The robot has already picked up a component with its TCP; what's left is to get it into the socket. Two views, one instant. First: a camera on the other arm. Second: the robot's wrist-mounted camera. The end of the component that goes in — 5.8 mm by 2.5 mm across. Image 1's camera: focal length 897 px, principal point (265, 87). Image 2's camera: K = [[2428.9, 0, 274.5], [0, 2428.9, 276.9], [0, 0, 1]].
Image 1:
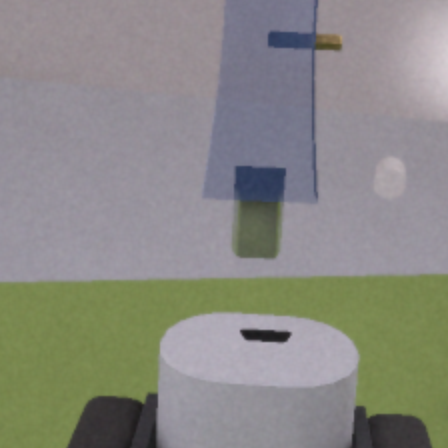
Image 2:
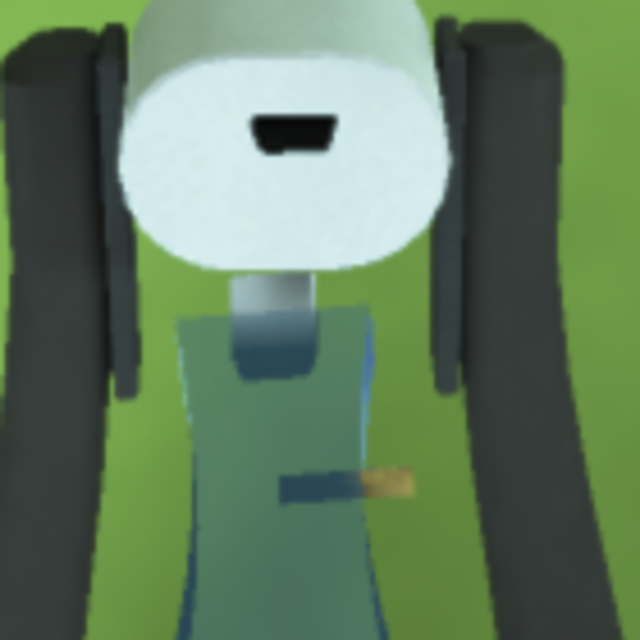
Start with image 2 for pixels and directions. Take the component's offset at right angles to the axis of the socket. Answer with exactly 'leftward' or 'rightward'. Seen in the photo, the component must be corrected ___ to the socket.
rightward
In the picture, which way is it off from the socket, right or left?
left
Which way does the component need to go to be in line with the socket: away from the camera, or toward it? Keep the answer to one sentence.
It needs to go toward the camera.
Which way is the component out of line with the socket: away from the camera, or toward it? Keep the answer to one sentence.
It is out of line away from the camera.
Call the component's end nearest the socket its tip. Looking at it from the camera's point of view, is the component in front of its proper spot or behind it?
behind
